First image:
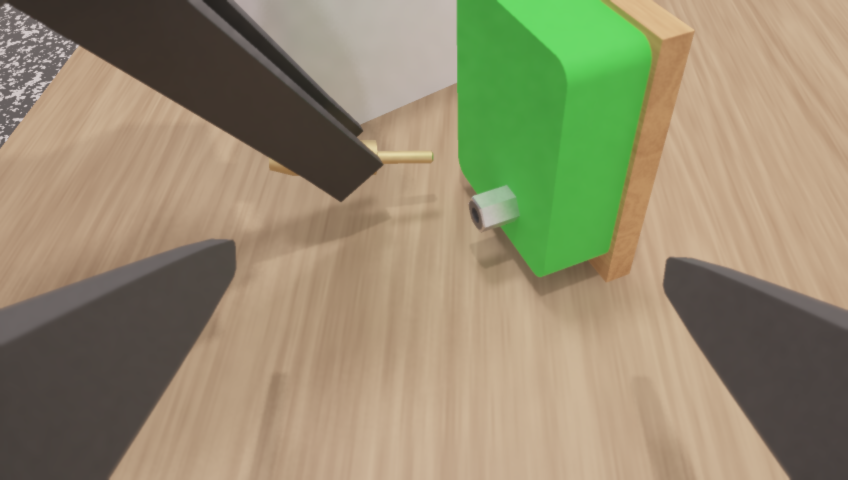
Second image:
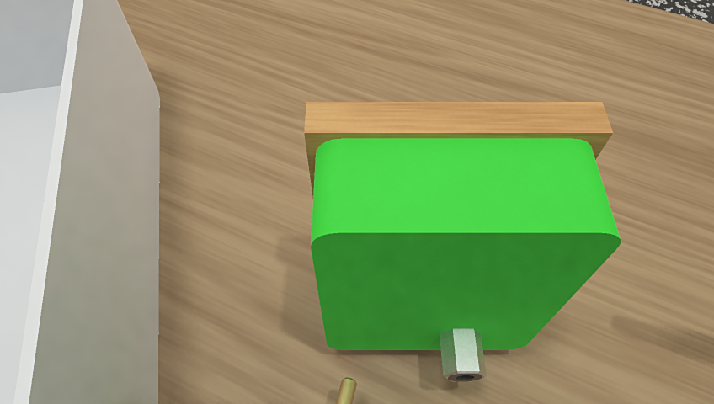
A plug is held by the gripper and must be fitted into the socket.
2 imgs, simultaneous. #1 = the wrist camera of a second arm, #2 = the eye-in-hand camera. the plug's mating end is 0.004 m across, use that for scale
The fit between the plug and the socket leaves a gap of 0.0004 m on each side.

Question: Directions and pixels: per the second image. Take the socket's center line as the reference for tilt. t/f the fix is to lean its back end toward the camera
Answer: false
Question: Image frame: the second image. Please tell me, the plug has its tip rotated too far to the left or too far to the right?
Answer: Too far to the right.
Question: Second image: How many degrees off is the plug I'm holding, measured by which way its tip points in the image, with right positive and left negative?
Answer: 13°
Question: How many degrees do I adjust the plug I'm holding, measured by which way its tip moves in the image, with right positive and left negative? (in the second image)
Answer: -13°
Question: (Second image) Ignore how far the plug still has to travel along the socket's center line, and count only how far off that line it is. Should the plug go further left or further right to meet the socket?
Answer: right
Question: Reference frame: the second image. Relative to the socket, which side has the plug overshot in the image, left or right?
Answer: Left
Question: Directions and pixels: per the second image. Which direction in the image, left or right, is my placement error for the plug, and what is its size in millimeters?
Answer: Left, 29.4 mm
